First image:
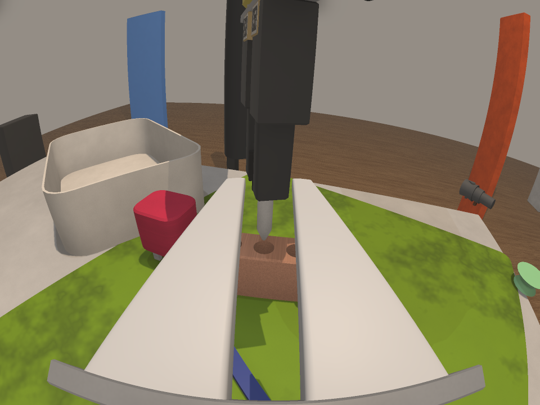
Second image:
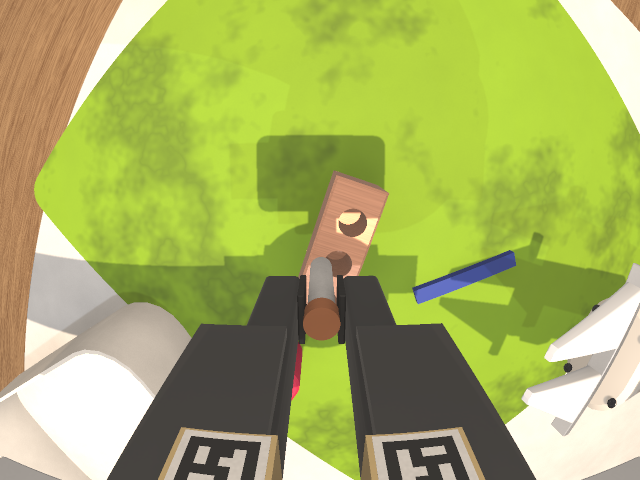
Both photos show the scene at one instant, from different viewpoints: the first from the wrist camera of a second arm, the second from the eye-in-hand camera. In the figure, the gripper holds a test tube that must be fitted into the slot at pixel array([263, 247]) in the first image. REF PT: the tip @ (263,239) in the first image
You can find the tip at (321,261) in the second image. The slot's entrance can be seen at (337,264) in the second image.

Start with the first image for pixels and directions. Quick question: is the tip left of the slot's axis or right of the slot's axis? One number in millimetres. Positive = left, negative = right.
0.3

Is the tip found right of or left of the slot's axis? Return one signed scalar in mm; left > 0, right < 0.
0.3

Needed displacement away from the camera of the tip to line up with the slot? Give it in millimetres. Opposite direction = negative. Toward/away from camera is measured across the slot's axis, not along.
-8.8

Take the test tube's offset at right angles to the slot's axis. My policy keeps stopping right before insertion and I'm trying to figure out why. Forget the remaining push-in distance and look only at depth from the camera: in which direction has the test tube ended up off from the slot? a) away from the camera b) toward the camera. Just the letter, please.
a

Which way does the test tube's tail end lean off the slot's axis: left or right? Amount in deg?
0 degrees
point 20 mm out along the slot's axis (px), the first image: (265,223)
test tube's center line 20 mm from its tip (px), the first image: (264,215)
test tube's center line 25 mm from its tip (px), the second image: (321,278)
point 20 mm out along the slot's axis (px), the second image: (339,278)
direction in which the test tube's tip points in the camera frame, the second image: [0.01, -0.27, 0.96]
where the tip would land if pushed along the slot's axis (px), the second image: (321,261)
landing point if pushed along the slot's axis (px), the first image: (263,239)
